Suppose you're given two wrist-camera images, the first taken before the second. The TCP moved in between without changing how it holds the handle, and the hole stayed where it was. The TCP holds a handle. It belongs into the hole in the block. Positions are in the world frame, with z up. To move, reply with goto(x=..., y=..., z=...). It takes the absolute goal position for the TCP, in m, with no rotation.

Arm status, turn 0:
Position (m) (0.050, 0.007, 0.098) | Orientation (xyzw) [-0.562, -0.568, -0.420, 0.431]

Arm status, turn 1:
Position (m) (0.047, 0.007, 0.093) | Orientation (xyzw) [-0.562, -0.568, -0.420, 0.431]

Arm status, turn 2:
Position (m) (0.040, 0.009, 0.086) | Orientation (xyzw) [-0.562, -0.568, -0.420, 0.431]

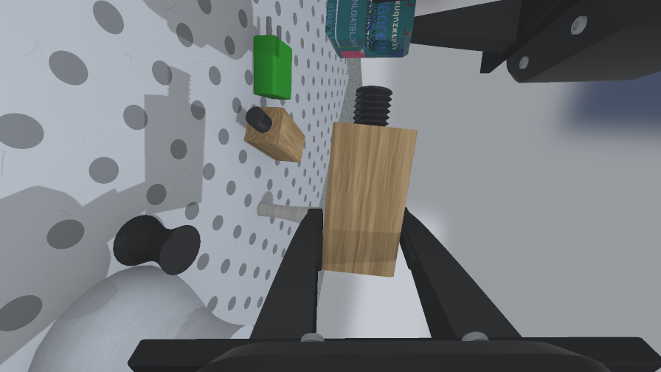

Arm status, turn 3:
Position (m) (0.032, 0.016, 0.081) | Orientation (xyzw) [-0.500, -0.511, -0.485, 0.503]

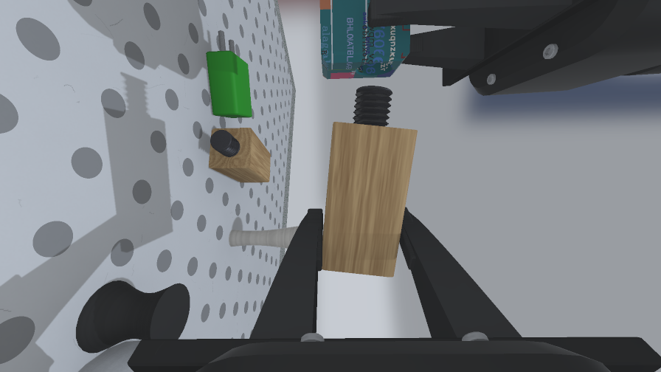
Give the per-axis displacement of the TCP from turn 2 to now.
(-0.008, 0.007, -0.005)
